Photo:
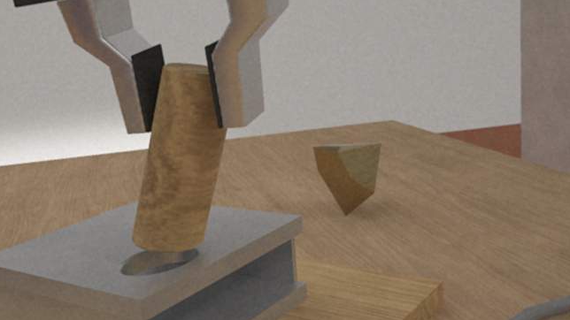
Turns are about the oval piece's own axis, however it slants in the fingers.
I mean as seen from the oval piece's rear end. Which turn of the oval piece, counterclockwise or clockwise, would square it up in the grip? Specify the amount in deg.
16.5° counterclockwise
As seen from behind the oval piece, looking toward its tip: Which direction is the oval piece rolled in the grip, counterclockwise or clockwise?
clockwise
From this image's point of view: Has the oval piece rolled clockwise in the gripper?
yes
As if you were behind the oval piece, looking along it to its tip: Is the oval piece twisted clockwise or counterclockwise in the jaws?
clockwise
